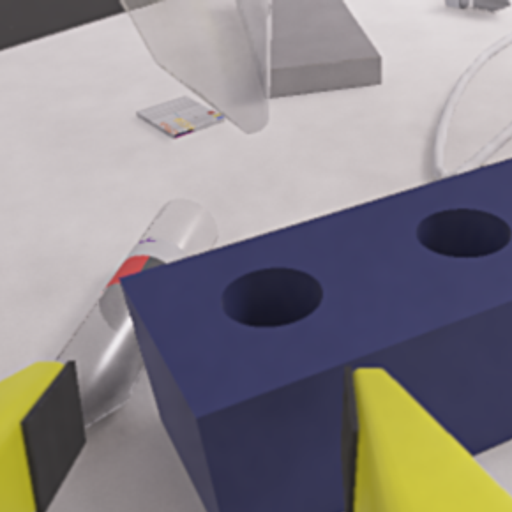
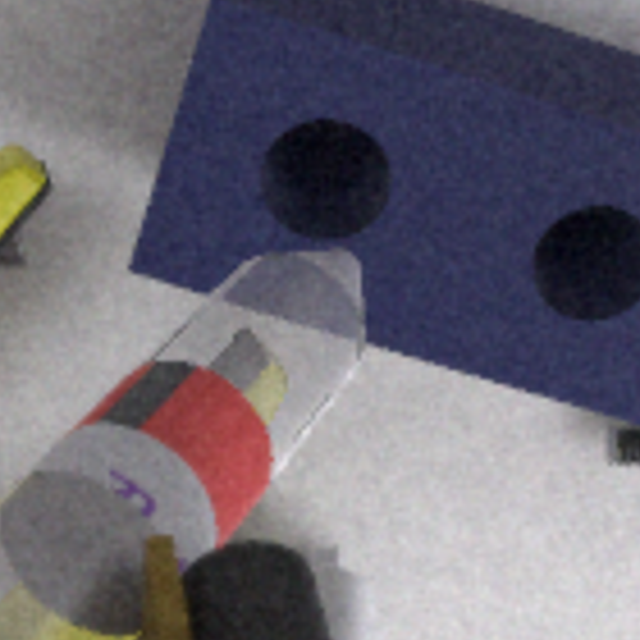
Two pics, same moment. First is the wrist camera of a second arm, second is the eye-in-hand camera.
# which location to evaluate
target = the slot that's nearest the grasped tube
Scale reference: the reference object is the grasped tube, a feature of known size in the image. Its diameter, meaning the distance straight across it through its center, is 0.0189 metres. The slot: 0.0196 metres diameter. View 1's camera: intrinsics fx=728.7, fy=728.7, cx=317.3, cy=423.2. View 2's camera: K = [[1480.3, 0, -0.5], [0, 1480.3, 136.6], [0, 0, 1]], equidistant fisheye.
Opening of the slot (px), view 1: [271, 296]
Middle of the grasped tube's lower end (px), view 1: [255, 123]
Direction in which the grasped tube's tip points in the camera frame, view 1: [0.32, 0.48, 0.82]
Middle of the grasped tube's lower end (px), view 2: [343, 266]
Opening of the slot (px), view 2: [325, 180]
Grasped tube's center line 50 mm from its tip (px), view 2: [161, 472]
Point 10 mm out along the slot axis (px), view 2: [324, 210]
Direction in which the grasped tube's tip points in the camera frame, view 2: [0.55, -0.35, 0.76]
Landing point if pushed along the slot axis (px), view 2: [345, 166]
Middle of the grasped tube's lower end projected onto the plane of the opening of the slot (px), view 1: [274, 285]
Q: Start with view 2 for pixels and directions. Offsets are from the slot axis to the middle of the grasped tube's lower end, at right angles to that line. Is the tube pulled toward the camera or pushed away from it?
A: pulled
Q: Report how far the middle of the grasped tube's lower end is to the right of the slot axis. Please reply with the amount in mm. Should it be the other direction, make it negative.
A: 2.8
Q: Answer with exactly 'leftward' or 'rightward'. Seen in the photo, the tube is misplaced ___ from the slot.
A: rightward
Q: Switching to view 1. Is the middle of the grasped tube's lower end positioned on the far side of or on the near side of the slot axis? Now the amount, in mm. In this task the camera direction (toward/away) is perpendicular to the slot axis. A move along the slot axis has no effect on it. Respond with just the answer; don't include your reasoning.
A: Far side, 3.6 mm
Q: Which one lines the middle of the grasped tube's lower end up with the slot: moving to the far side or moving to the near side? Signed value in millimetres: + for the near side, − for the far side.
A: 3.6
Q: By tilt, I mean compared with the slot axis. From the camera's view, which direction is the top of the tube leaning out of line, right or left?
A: Left
